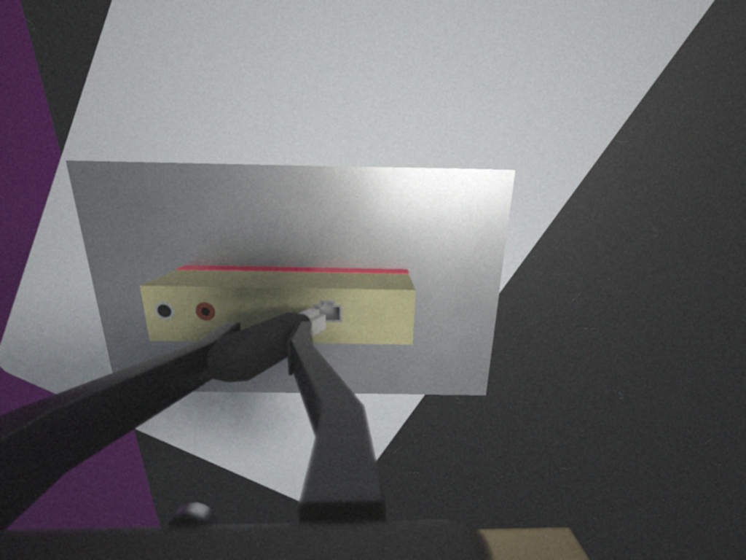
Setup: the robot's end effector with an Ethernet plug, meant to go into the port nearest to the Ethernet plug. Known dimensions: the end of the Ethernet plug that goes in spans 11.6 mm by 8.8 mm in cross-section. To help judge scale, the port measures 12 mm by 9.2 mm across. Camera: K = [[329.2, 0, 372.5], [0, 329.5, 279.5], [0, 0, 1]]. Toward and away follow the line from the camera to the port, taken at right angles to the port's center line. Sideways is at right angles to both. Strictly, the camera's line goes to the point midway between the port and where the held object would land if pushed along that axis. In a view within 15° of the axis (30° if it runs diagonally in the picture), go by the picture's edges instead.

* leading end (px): x=315, y=320
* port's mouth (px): x=327, y=313
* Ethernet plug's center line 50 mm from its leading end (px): x=237, y=357
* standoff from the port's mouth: 10.0 mm
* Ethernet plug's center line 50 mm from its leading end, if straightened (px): x=290, y=381
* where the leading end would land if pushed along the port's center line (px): x=318, y=312

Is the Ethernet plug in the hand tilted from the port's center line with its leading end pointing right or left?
right

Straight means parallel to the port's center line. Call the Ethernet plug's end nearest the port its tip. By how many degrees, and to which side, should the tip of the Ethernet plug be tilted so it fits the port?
22° to the left

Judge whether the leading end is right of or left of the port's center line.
left

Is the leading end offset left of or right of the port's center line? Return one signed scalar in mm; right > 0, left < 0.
-4.6
